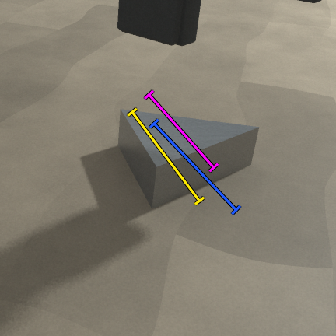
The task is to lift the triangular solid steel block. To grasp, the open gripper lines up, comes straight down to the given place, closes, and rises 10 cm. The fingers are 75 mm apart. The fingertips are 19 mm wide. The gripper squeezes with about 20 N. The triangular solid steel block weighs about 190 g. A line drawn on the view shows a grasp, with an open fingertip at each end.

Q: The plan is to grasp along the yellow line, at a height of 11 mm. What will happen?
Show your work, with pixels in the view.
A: Open fingertips: (132, 112) and (199, 200)
Way in: clear.
The fingers overlap it by 7 mm from their tips.
Width at the pads: 50 mm
Once gripped, the pads press on it about 5° from head-on.
Weight: about 190 g
Center of mass: (176, 151), 9 mm horizontally from the middle of where it's gripped
The pads can hold that.
Answer: It's held firmly, and lifts cleanly.
